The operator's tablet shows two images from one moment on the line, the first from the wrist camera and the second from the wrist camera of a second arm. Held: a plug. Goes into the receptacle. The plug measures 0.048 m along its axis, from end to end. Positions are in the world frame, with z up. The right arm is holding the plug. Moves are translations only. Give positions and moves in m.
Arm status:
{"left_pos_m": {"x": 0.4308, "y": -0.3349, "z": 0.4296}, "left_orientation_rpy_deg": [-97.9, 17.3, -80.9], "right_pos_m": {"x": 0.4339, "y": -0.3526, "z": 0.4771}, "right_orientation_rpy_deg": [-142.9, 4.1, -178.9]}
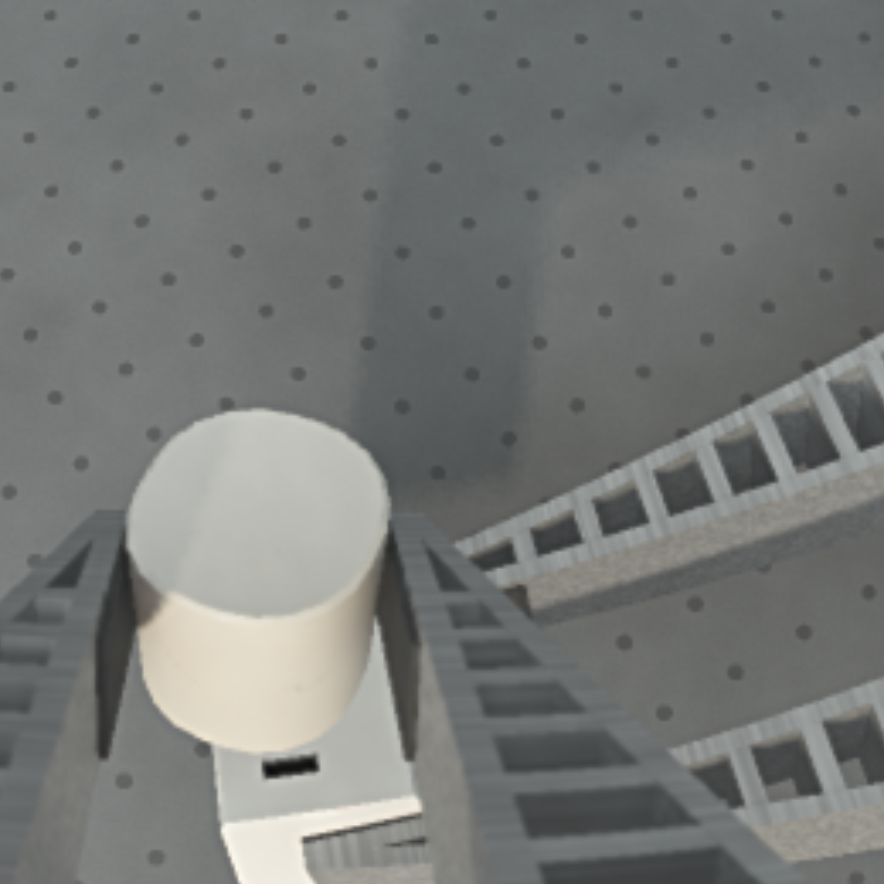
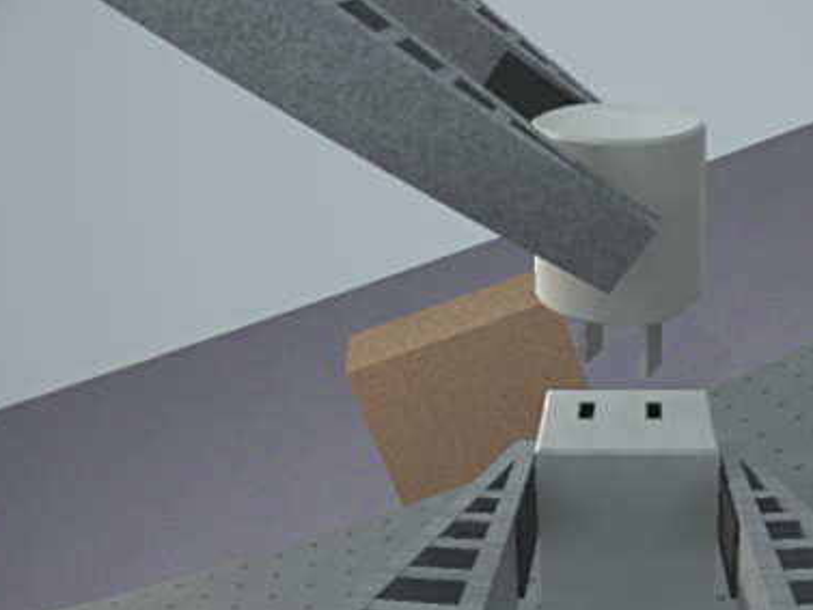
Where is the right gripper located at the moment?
{"x": 0.4339, "y": -0.3526, "z": 0.4771}
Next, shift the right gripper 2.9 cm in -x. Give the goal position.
{"x": 0.4049, "y": -0.3526, "z": 0.4771}
